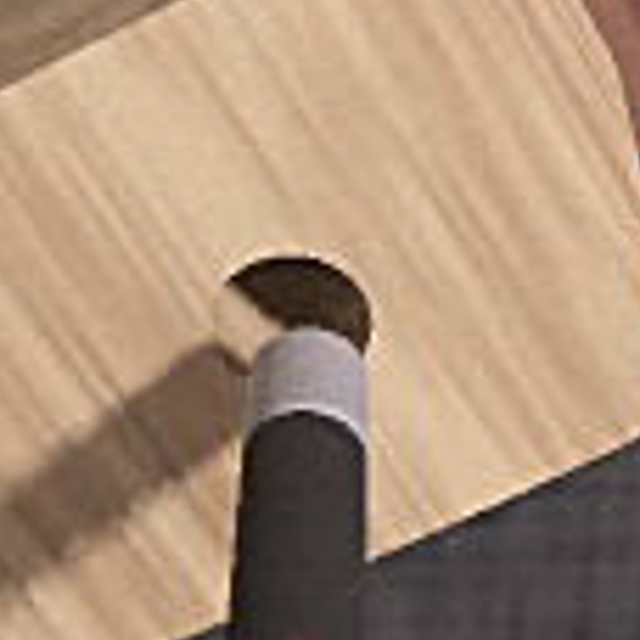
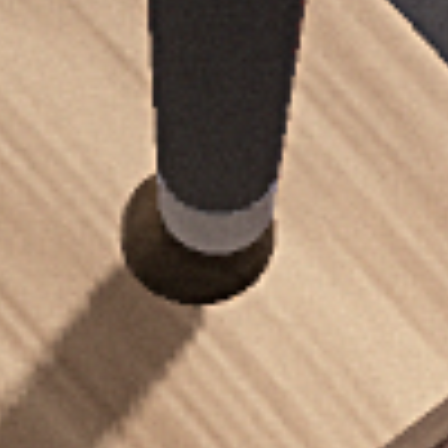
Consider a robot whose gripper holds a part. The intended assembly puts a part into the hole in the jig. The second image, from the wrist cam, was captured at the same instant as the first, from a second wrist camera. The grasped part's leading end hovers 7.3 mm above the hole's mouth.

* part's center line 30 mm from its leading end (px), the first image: (297,610)
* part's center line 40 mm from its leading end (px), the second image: (225,16)
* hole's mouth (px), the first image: (290,324)
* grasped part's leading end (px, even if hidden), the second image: (216,203)
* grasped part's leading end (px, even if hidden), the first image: (308,371)
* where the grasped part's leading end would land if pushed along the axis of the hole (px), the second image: (215,228)
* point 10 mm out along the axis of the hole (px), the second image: (198,198)
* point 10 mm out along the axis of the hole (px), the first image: (287,392)
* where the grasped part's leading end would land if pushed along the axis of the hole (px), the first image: (309,323)
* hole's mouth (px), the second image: (197,232)
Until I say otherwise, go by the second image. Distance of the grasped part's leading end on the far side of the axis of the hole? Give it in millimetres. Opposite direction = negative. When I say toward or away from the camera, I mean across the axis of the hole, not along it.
0.5
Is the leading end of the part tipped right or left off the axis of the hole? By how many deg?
0°
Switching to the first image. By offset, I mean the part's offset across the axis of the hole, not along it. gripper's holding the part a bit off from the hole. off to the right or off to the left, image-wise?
to the right
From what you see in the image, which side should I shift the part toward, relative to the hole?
The left
